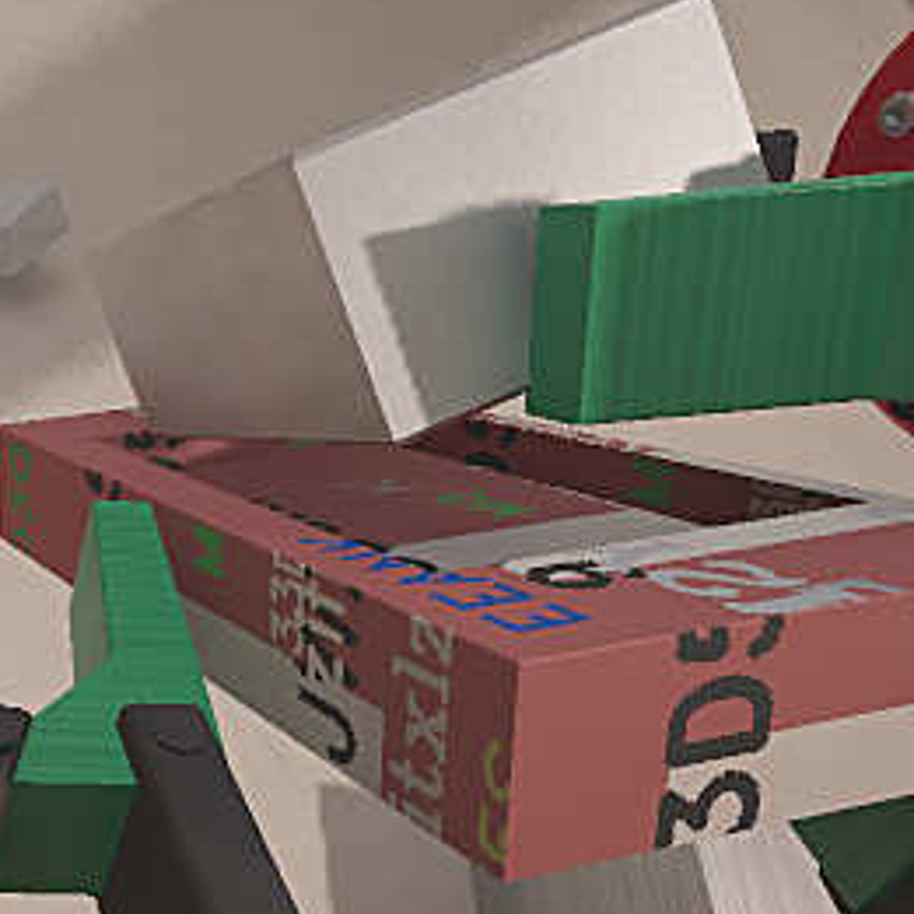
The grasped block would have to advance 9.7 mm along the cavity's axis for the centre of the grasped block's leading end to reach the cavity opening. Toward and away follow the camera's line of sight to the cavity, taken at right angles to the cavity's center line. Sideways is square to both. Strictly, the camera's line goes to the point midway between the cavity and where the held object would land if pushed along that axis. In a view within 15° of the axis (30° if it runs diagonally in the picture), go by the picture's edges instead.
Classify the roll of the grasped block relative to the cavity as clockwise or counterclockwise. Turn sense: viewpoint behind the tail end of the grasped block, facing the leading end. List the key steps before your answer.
Across its leading end, its midline runs from (254, 441) to (554, 313)
Matched to the cavity, that would run from (263, 441) to (542, 315)
So it's rolled about 6° clockwise
Final answer: clockwise

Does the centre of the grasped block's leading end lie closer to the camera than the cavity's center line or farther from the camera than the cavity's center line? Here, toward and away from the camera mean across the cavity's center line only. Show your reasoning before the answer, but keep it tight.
Leading end at (405, 377), cavity at (401, 463)
Gap along the axis ≈ 9.7 mm
Pushed straight in, it lands at (400, 469)
Its miss has a component of 5.7 px closer to the camera
Scale that way ≈ 2.2 px/mm
Offset = 5.7 / 2.2 = 2.6 mm
Final answer: closer

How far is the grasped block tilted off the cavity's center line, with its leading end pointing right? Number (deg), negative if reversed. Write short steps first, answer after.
Leading end at (405, 377)
20 mm back along its center line: (338, 192)
If it were straight, that would be at (414, 174)
The difference has a component of 75.6 px left
At about 11.21 px/mm, that's 75.6 / 11.21 = 6.7 mm
Its tail end leans asin(6.7 / 20) = 20° that way, so its leading end points right
Final answer: +20

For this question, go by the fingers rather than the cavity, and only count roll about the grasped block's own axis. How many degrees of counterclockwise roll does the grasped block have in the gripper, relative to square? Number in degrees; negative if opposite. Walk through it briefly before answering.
Across its leading end, its midline runs from (254, 441) to (554, 313)
Square in the fingers, that would run from (252, 441) to (557, 313)
So it's rolled about 2° counterclockwise
Final answer: +2

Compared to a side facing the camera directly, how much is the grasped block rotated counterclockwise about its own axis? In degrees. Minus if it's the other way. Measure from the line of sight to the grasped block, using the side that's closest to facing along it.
+29

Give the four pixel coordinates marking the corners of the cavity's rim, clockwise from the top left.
(89, 438), (382, 399), (871, 502), (432, 573)

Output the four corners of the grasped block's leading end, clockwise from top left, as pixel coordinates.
(160, 438), (407, 332), (783, 283), (401, 446)

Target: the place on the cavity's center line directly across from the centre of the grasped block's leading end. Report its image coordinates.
(405, 373)
